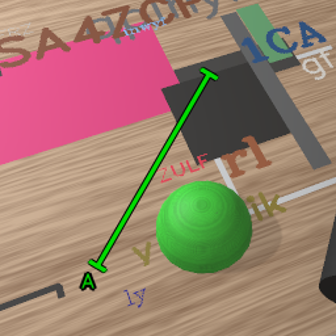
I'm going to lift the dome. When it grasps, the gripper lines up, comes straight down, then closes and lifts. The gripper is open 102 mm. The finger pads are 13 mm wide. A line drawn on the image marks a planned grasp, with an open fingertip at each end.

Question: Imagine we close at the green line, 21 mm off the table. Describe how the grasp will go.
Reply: The fingers miss it, and close on air.
